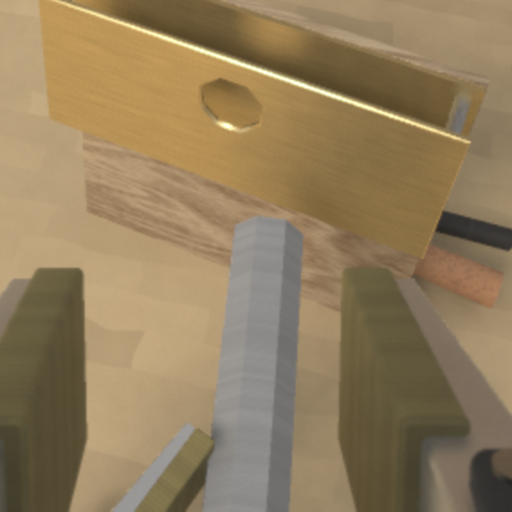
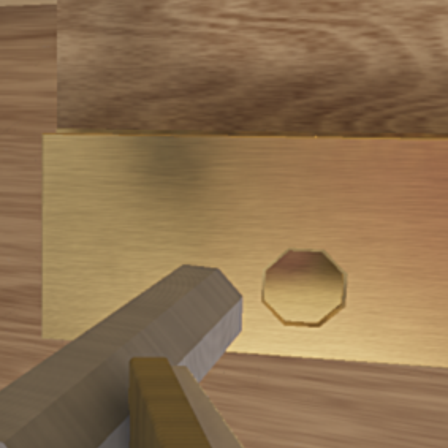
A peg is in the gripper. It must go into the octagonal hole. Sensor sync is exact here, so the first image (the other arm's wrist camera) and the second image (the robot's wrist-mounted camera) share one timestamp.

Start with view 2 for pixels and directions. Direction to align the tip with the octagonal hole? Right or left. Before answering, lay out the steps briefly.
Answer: Tip at (199, 307), octagonal hole at (303, 288)
Gap along the axis ≈ 39.8 mm
Pushed straight in, it lands at (199, 267)
Its miss has a component of 104.8 px left
Scale that way ≈ 3.69 px/mm
Offset = 104.8 / 3.69 = 28.4 mm
Final answer: right
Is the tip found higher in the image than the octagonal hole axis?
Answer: yes
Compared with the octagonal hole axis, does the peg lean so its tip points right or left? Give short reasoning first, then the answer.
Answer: Tip at (199, 307)
50 mm back along its center line: (116, 382)
If it were straight, that would be at (198, 392)
The difference has a component of 82.7 px left
At about 5.86 px/mm, that's 82.7 / 5.86 = 14.1 mm
Its back end leans asin(14.1 / 50) = 16° that way, so its tip points right
Final answer: right
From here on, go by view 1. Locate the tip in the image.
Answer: (267, 237)
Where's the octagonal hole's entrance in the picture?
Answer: (230, 105)
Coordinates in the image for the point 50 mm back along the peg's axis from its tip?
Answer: (254, 398)
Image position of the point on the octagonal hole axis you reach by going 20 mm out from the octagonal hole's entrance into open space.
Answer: (206, 148)
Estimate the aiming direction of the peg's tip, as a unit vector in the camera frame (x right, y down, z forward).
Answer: [0.11, -0.71, 0.70]
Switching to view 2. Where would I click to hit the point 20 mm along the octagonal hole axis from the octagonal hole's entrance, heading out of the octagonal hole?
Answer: (314, 308)
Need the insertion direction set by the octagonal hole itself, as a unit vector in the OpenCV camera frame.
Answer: [0.22, -0.16, 0.96]
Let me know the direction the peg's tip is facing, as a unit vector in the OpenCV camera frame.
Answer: [0.48, -0.15, 0.86]
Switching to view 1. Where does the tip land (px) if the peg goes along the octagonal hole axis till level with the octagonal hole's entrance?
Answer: (310, 143)
